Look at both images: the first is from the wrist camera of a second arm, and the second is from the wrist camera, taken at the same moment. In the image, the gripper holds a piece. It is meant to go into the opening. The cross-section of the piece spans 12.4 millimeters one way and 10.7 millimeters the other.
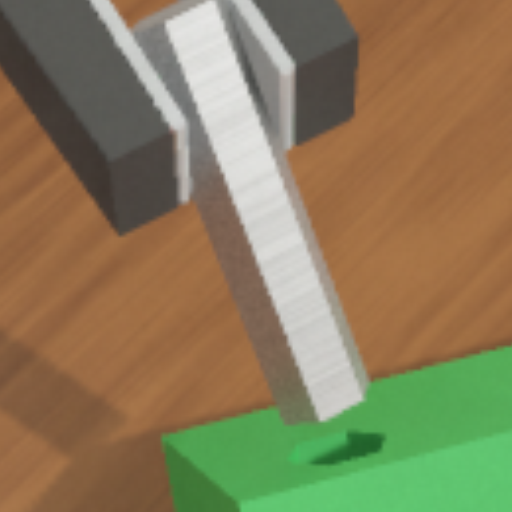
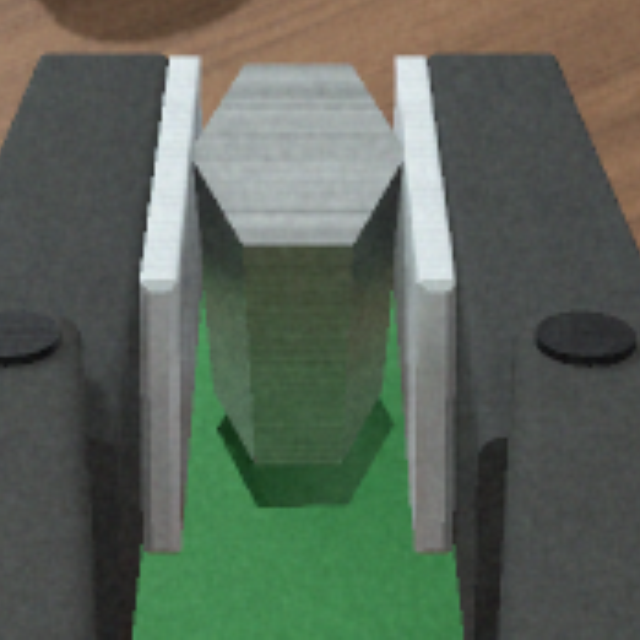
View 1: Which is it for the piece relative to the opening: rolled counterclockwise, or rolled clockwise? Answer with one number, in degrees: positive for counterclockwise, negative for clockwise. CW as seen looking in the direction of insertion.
2
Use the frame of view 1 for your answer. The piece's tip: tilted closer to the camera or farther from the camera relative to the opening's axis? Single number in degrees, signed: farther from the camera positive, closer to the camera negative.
3
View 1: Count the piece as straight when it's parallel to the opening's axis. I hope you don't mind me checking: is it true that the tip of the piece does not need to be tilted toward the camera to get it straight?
No
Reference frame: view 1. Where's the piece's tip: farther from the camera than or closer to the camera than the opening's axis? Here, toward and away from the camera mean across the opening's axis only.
Closer
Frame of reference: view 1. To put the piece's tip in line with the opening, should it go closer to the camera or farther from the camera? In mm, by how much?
Farther, 1.1 mm
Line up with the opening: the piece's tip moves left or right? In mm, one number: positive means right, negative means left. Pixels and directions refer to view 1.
0.6
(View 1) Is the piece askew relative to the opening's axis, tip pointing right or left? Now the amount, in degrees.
Right, 12°
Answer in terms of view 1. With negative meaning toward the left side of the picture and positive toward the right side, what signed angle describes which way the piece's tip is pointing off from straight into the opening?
+12°
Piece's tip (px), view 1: (326, 403)
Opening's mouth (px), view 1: (337, 447)
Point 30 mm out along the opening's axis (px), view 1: (303, 210)
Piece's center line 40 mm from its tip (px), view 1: (207, 95)
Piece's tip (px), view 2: (297, 390)
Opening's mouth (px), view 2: (304, 426)
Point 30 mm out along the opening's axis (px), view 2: (205, 304)
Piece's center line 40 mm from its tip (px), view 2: (297, 211)
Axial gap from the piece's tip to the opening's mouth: 6.4 mm
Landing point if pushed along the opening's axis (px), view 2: (316, 414)
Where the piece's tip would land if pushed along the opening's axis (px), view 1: (333, 451)
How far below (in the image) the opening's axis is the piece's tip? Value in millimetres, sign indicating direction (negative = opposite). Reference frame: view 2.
-0.9
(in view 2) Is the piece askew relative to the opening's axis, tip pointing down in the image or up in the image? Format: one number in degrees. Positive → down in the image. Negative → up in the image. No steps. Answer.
-1
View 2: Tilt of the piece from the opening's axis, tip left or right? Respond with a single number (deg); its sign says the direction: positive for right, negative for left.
-13
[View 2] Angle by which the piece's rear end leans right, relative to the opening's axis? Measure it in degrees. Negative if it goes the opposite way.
13
